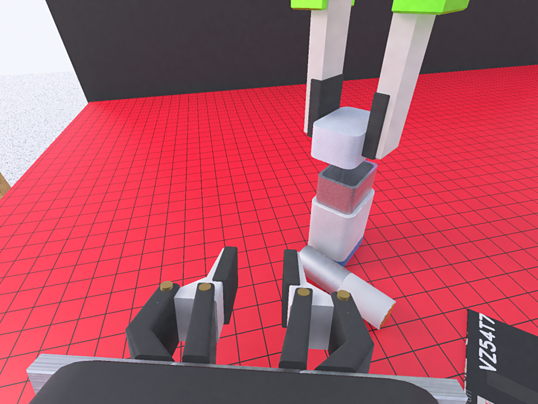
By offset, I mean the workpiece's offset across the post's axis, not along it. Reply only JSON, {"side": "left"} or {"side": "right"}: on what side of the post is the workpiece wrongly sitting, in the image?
{"side": "left"}
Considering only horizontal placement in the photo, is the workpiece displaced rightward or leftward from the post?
It's displaced leftward.
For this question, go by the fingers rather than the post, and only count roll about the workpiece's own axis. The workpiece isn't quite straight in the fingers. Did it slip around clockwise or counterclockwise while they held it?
It slipped around counterclockwise, 4.3 degrees.
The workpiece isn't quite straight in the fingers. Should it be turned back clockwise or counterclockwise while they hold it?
It should be turned back clockwise, 4.3 degrees.
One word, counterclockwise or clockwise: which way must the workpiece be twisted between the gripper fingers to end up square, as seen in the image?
clockwise
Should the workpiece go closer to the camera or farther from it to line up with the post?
Closer
